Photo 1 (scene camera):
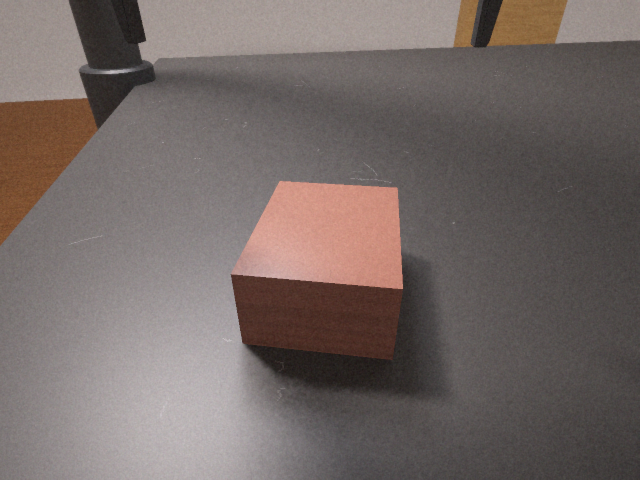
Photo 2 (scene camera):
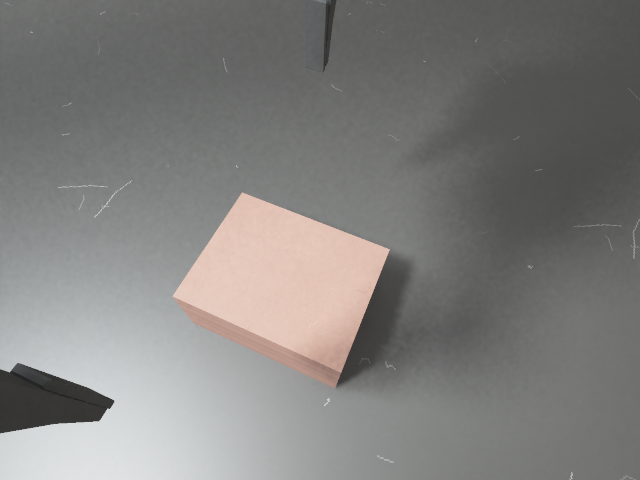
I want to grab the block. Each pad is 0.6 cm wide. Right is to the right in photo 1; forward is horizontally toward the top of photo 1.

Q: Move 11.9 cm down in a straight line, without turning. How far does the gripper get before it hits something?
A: About 9.5 cm
